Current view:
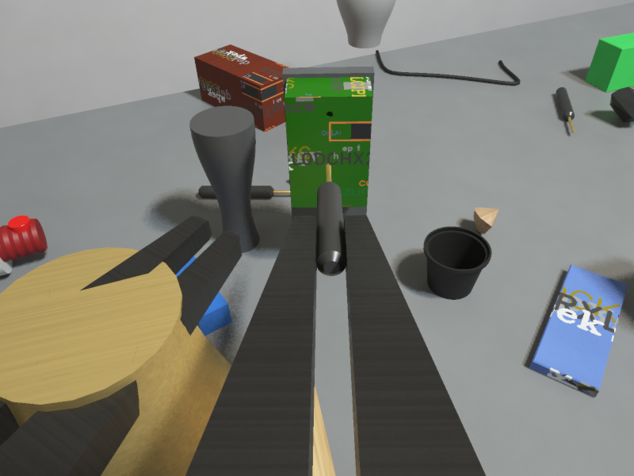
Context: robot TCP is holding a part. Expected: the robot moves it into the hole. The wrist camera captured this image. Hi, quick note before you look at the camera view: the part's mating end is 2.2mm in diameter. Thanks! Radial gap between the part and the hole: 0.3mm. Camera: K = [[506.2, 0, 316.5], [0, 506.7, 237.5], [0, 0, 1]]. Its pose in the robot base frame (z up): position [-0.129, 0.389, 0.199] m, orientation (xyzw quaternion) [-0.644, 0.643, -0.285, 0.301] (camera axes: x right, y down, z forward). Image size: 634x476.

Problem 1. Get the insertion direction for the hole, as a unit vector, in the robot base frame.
[1.00, 0.00, 0.00]
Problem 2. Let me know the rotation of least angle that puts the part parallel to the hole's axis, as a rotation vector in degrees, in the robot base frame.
[0, -10, 0]
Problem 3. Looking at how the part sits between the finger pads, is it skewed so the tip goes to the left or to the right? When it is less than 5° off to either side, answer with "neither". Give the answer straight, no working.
neither
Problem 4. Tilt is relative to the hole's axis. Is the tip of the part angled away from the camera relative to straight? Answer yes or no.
yes
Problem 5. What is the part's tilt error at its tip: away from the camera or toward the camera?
The tip is off by 10.4° away from the camera.
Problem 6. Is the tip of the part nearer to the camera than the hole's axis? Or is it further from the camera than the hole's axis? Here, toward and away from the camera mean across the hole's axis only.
further
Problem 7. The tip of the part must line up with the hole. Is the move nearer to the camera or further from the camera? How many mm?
8.2 mm nearer
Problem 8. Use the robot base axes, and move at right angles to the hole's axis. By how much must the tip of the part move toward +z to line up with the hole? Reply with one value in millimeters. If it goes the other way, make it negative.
+8.2
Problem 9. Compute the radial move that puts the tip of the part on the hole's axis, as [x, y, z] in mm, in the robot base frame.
[0.0, -0.9, 8.2]
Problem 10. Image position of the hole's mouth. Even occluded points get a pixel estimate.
(329, 114)
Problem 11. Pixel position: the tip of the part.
(328, 163)
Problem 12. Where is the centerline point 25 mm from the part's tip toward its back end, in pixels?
(328, 190)
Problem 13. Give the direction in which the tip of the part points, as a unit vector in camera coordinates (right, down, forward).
[0.01, -0.51, 0.86]
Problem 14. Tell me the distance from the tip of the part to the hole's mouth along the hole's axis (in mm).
25.8
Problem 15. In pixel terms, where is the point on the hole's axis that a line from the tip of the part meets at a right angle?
(330, 145)
